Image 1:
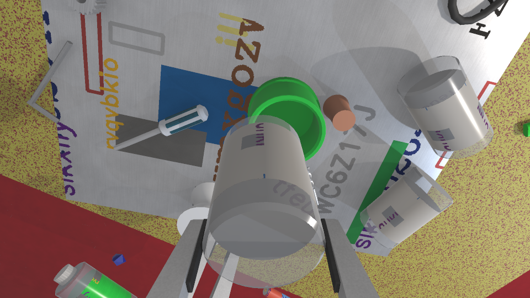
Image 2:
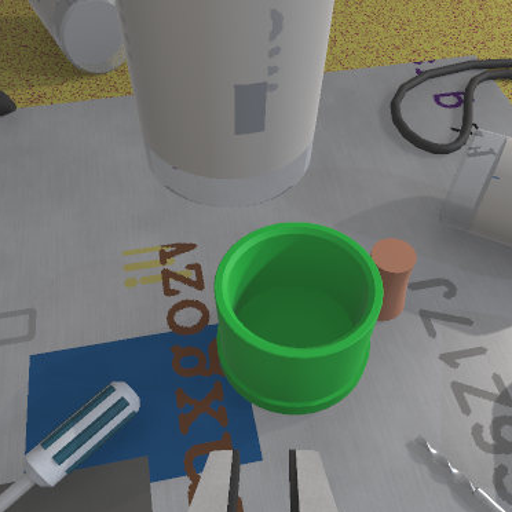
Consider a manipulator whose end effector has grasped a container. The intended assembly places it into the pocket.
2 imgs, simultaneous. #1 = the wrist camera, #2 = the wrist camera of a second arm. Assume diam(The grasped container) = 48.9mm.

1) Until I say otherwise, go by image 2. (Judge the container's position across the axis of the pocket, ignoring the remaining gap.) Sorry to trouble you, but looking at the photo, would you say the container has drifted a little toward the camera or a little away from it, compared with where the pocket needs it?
away

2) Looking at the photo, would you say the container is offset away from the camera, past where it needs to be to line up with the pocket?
Yes

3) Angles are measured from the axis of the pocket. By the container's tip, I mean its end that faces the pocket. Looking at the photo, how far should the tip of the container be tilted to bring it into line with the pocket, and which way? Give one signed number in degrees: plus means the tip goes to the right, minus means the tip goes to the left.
2°

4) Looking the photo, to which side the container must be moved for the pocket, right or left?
Right

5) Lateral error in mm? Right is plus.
-24 mm

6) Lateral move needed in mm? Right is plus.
24 mm
